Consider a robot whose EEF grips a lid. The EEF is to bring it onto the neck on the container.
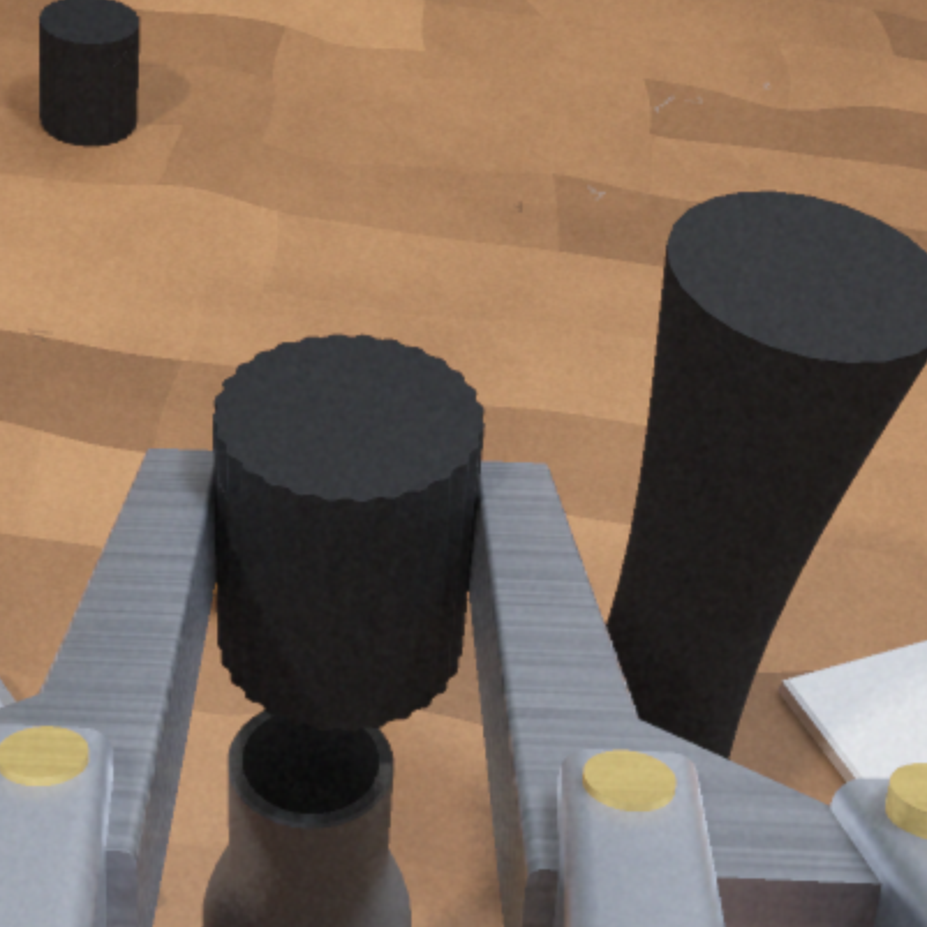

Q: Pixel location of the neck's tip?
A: (310, 759)
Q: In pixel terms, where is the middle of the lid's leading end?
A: (340, 638)
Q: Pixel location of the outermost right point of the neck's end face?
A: (394, 762)
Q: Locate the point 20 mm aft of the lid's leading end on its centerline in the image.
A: (347, 437)
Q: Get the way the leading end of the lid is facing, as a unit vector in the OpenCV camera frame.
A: [-0.02, 0.79, 0.61]
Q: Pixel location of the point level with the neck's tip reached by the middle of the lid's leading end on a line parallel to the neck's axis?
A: (336, 732)
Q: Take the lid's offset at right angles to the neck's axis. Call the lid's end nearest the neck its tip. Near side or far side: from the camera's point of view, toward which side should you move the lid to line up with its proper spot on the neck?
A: Near side
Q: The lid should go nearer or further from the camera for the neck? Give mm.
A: Nearer, 3 mm.
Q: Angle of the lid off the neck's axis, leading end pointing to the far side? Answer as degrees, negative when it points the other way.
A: 0.0
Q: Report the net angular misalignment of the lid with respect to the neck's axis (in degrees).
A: 0.0 degrees
